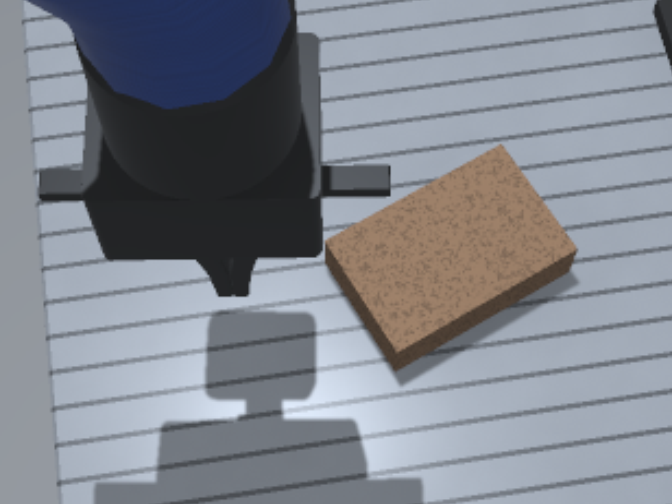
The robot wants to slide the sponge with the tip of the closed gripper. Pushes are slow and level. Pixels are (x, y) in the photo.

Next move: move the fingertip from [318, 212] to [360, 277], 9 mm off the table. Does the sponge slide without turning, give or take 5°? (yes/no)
no
